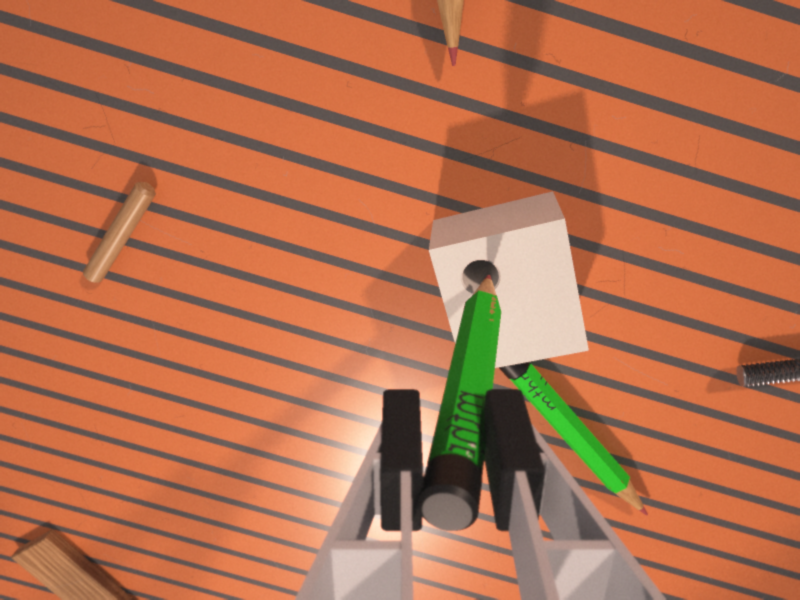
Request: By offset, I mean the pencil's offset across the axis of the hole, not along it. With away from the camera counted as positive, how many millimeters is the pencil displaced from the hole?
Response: -0.7 mm

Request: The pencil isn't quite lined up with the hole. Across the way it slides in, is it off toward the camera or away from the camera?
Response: toward

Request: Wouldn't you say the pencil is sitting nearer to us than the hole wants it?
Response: Yes

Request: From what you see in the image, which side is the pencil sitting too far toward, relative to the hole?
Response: The right

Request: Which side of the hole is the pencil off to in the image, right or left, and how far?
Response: Right, 2.5 mm

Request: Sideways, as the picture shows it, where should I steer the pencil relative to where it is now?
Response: Further left

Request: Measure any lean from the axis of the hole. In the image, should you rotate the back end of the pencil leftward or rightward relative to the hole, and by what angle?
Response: Rightward, 6°
